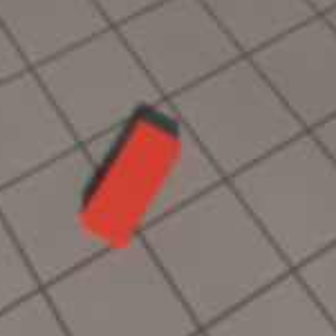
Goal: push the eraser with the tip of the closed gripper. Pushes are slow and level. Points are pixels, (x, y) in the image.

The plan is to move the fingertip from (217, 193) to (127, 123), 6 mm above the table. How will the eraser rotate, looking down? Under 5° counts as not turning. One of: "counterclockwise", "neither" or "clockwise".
counterclockwise
